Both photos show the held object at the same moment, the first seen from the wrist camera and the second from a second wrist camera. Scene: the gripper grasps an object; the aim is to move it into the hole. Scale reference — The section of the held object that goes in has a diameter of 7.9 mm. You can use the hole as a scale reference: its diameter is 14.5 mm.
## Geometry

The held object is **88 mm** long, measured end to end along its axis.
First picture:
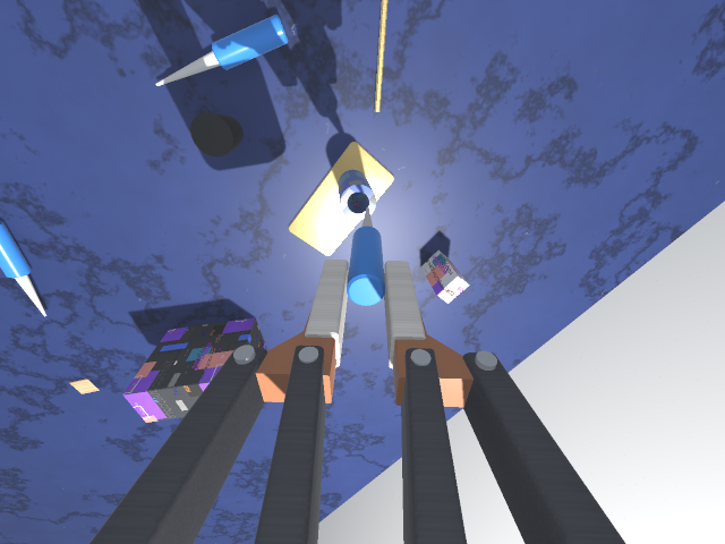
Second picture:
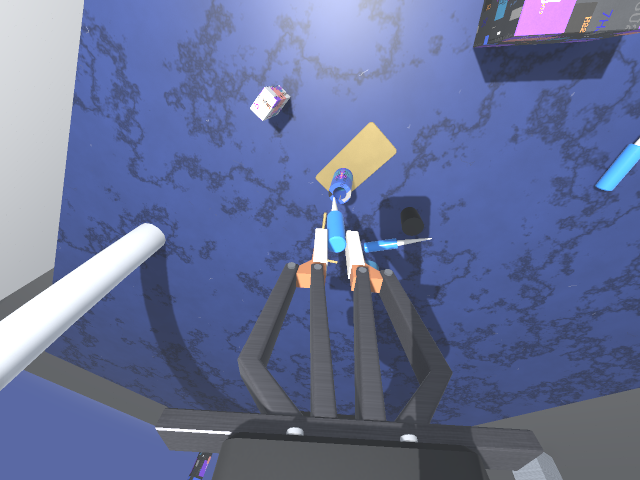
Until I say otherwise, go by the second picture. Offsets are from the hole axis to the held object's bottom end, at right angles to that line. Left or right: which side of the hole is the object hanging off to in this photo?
left
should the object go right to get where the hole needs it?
yes
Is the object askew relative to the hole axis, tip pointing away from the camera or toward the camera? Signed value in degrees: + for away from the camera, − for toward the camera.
+2.7
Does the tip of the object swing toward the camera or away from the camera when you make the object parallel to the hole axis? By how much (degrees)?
Toward, 2.7°
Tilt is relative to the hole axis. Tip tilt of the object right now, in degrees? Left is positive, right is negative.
+6.9°
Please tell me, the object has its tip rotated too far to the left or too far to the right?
Too far to the left.
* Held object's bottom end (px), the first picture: [367, 208]
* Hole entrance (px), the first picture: [358, 203]
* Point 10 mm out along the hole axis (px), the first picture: [359, 207]
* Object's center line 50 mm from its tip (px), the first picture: [366, 244]
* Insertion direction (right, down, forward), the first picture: [-0.10, -0.50, 0.86]
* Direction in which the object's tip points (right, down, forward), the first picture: [0.02, -0.53, 0.85]
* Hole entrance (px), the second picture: [339, 193]
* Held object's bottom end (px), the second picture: [334, 197]
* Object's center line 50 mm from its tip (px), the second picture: [335, 220]
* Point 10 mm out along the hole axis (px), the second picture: [338, 197]
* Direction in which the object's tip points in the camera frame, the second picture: [0.03, -0.53, 0.84]
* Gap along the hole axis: 11.8 mm
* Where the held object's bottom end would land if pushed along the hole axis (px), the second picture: [335, 193]
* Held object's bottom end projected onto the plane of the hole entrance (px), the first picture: [365, 202]
